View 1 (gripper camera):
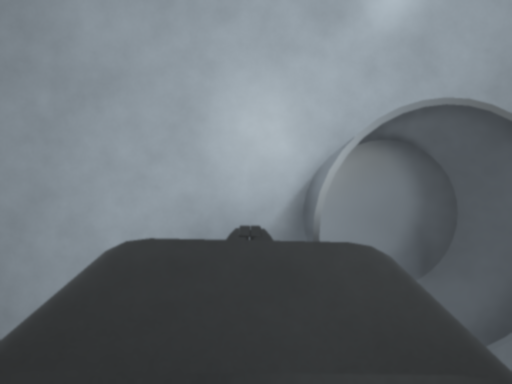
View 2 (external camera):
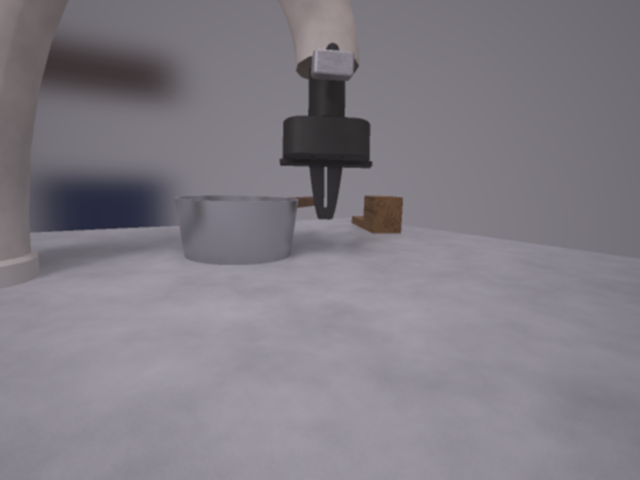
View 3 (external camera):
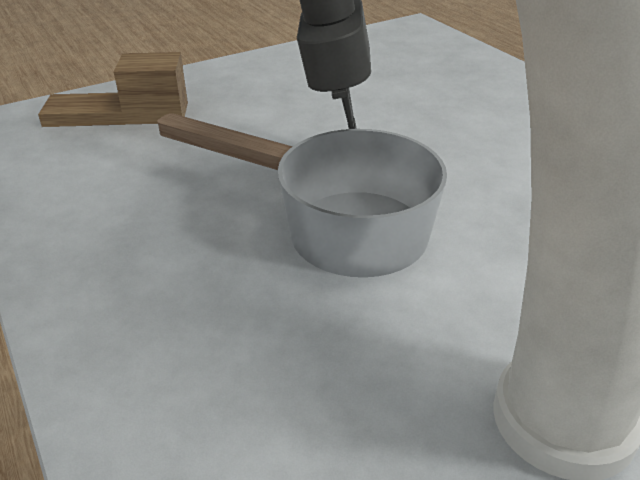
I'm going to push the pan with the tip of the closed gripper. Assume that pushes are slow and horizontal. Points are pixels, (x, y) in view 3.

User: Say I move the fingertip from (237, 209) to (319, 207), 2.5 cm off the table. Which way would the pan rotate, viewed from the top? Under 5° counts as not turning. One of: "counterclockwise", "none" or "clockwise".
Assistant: none
